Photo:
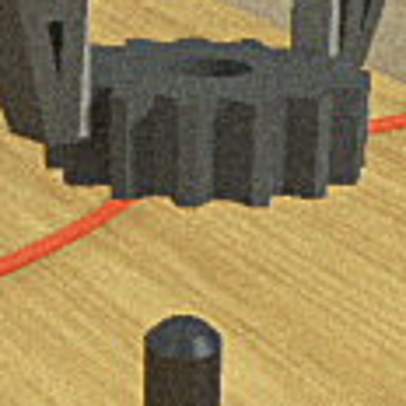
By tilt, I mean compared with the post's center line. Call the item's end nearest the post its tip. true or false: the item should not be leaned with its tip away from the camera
false
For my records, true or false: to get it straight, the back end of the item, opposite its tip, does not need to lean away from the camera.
True
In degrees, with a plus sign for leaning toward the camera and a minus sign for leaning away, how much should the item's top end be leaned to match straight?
+7°
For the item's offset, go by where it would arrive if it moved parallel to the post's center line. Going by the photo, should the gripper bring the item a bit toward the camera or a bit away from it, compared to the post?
A bit away from the camera, 2.0 mm.
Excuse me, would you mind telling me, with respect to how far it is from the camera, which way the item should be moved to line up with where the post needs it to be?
Farther from the camera
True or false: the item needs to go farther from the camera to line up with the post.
True
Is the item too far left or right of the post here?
right
